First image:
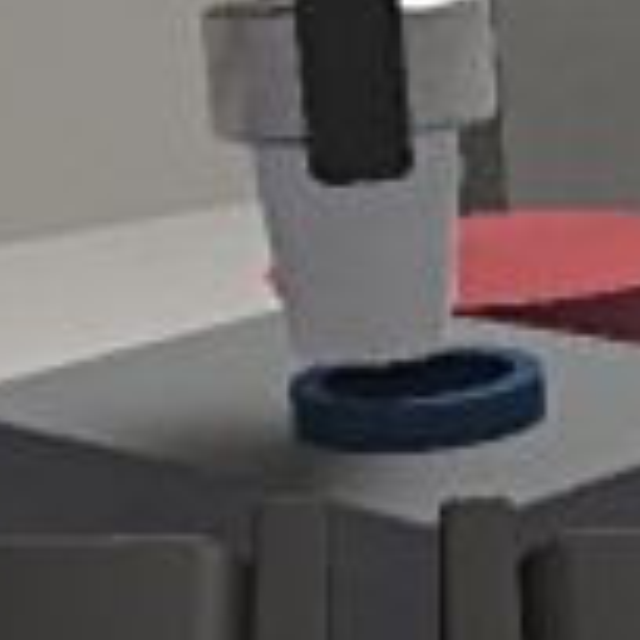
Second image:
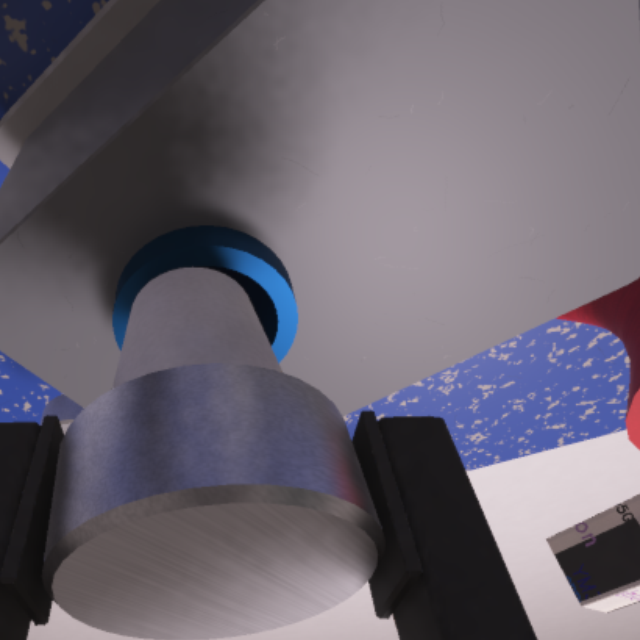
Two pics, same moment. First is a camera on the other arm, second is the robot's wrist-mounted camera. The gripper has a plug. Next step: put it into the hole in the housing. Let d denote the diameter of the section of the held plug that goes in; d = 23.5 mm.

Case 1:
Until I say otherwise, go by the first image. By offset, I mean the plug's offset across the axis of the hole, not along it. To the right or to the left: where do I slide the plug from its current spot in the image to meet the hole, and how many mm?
To the right, 4.9 mm
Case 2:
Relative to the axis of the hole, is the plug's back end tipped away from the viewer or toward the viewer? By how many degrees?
away, 3°
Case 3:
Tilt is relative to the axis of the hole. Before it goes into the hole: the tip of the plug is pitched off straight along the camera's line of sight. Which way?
Toward the lens
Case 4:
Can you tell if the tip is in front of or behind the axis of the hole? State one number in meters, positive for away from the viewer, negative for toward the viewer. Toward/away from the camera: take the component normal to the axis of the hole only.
-0.0026
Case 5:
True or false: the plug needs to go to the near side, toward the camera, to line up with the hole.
False
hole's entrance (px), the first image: (416, 374)
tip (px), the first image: (372, 349)
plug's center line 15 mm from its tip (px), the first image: (362, 223)
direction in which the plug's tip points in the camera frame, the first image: [0.08, 0.97, 0.24]
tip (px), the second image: (192, 321)
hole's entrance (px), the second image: (206, 330)
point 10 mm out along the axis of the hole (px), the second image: (208, 372)
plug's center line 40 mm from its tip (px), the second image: (216, 575)
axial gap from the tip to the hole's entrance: 0.0041 m
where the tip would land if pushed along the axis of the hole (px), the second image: (191, 304)
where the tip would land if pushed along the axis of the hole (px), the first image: (375, 382)
